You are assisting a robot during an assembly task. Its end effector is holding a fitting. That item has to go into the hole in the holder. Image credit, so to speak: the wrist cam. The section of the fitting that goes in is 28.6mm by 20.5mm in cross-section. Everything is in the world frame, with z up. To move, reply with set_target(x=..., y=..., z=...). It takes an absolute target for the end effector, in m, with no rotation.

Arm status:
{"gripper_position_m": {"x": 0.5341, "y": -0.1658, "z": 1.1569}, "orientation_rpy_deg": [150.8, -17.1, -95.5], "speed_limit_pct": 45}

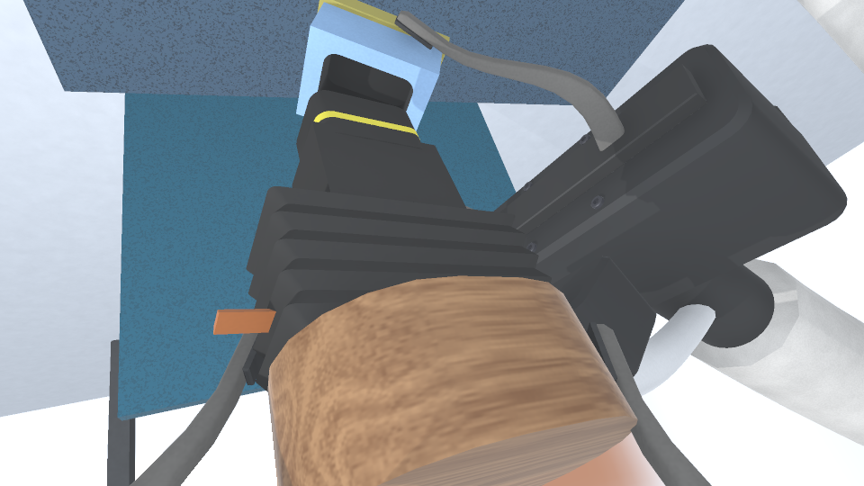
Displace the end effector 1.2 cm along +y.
set_target(x=0.5341, y=-0.1538, z=1.1569)
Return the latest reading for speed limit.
45%
